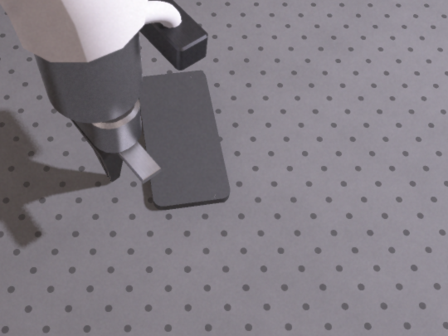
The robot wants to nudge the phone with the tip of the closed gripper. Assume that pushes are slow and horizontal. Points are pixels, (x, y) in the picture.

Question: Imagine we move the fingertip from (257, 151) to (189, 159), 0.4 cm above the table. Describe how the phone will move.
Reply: It slides, and turns clockwise by about 20° (seen from above).
